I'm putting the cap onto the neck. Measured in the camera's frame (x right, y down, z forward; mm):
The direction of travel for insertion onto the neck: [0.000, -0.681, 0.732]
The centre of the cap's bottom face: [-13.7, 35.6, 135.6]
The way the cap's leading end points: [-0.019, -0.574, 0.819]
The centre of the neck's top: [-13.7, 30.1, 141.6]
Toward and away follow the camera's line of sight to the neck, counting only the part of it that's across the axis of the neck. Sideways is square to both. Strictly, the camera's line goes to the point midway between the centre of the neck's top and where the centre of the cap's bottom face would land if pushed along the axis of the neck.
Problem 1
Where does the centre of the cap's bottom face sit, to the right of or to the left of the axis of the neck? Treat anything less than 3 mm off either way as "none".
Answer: none
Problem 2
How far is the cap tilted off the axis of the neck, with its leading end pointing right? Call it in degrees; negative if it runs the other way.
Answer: 0
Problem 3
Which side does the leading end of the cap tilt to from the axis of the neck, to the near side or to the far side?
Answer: Far side
